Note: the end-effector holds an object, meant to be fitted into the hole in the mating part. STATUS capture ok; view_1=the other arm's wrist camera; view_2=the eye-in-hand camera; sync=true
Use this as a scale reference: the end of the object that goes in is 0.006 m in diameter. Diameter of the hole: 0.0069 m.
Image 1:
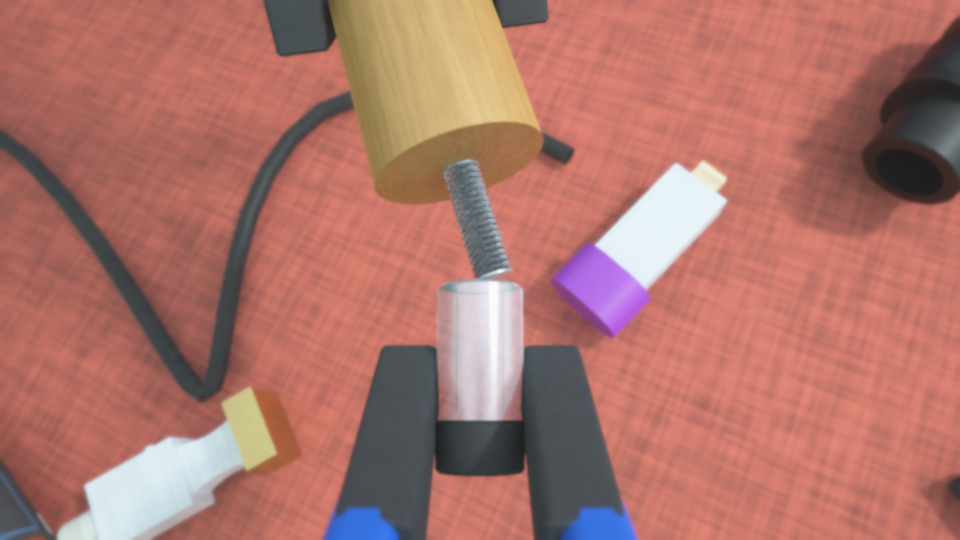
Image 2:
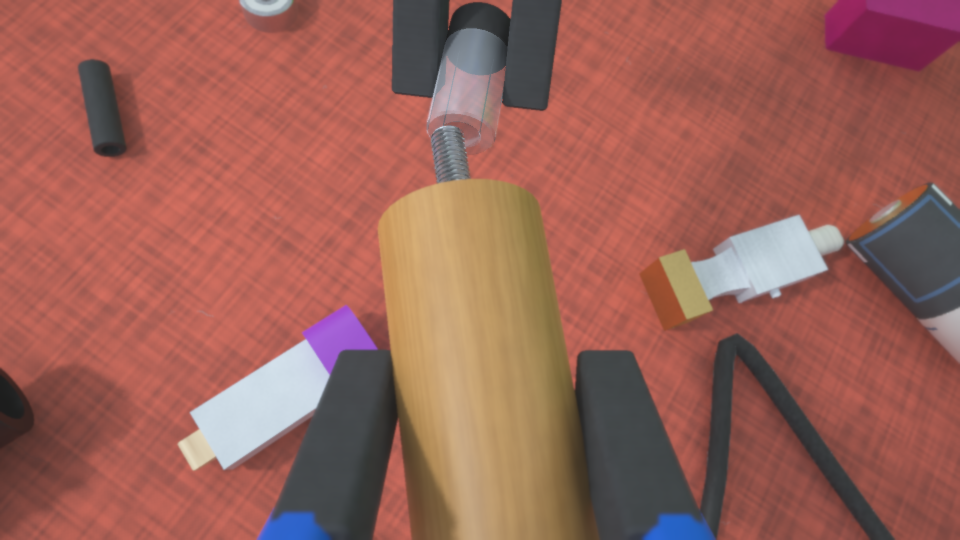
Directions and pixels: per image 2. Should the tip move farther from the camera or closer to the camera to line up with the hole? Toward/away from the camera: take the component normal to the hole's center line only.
farther

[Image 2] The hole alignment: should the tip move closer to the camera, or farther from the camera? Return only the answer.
farther

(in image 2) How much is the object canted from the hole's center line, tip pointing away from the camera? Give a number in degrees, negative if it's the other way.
3

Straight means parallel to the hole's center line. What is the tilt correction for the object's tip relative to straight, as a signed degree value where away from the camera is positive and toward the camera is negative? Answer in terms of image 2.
-3°
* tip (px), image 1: (494, 278)
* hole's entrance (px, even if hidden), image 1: (479, 287)
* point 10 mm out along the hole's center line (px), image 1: (479, 223)
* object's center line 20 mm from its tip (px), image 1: (456, 156)
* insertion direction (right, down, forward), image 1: [0.00, 0.97, -0.23]
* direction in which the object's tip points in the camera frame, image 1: [0.29, 0.93, -0.21]
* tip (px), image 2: (446, 135)
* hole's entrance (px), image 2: (460, 135)
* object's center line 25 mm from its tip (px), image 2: (465, 262)
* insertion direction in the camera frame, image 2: [0.15, -0.90, 0.41]
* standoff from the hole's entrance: 1.2 mm
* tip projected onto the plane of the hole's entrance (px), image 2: (448, 129)
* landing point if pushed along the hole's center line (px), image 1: (494, 286)
